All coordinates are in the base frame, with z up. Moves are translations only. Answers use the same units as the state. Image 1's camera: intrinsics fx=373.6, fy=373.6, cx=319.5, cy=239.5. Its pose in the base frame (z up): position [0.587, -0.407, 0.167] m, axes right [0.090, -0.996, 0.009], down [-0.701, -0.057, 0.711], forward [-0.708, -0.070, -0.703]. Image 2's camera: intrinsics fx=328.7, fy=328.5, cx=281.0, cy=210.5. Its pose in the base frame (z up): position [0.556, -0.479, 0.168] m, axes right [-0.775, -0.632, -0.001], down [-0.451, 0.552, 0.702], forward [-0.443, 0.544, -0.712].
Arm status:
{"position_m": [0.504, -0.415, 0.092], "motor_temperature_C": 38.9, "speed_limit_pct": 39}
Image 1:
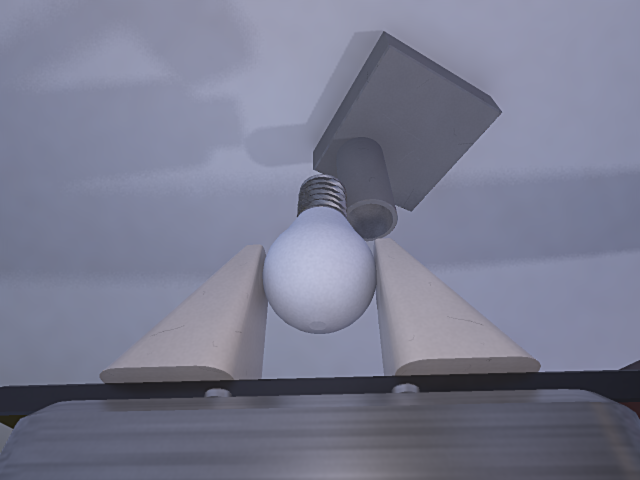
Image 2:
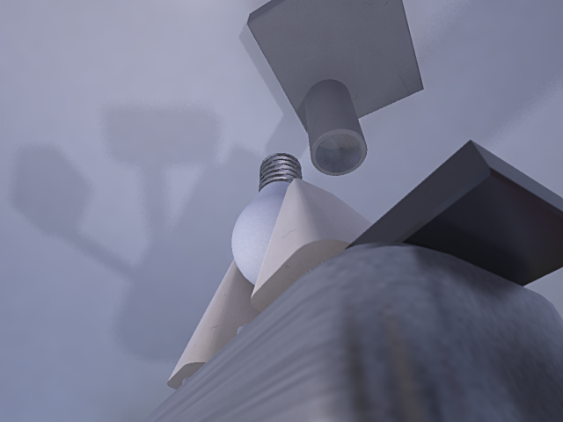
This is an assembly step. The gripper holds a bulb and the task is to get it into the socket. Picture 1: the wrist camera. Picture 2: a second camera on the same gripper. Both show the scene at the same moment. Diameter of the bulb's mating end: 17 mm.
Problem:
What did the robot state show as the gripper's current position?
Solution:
[0.504, -0.415, 0.092]

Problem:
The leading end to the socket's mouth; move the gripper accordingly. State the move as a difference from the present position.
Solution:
[-0.014, -0.019, -0.001]

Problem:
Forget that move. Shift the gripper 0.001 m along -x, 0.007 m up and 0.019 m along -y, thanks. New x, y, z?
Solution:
[0.503, -0.434, 0.099]

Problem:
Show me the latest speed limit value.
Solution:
39%
